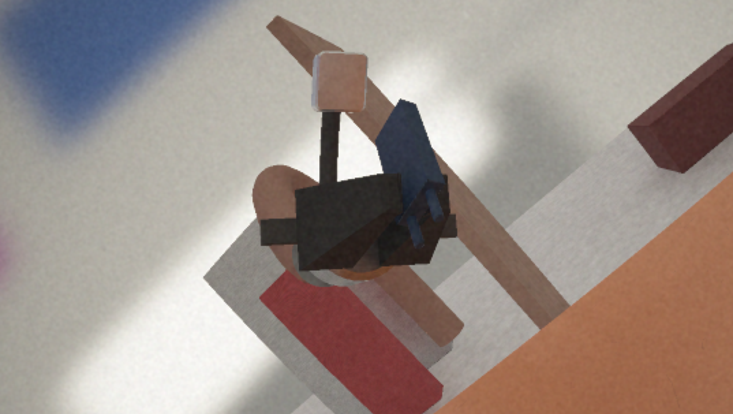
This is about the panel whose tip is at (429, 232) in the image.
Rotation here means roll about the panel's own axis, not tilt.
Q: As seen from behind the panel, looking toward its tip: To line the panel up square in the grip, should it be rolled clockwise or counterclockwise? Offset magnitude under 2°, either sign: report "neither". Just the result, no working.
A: clockwise
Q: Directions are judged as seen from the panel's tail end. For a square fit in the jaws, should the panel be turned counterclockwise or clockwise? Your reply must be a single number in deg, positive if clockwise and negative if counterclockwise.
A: 15
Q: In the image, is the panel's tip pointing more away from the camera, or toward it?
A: toward
